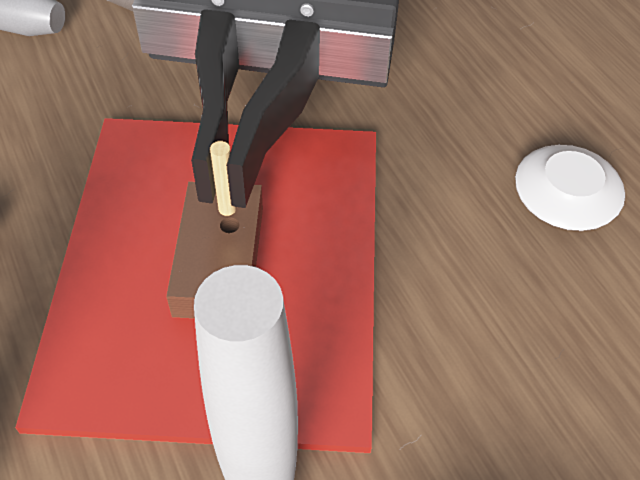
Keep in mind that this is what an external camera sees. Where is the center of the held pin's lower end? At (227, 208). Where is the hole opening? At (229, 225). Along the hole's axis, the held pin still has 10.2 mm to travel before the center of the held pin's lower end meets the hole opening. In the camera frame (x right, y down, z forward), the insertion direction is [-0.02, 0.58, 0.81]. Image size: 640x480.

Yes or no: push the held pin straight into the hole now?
Yes. It's lined up and straight, so slide it straight in.
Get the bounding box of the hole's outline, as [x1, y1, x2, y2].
[219, 217, 239, 233]
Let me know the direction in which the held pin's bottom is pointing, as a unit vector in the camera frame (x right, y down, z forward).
[-0.02, 0.58, 0.81]
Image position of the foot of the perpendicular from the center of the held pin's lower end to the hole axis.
(227, 208)
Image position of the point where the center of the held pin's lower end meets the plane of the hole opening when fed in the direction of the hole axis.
(229, 225)
